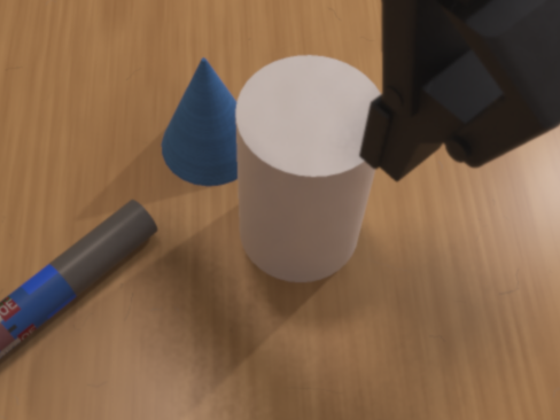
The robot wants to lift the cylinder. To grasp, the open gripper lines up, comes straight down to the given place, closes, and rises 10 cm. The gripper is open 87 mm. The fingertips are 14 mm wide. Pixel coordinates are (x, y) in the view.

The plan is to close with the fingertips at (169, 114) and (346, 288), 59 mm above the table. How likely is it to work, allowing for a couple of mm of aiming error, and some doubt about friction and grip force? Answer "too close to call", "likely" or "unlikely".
unlikely
